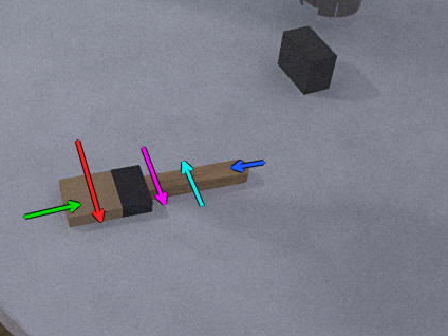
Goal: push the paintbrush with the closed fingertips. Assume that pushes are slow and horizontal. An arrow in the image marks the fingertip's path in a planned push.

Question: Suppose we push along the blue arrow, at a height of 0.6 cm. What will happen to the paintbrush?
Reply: It slides along with almost no turn.
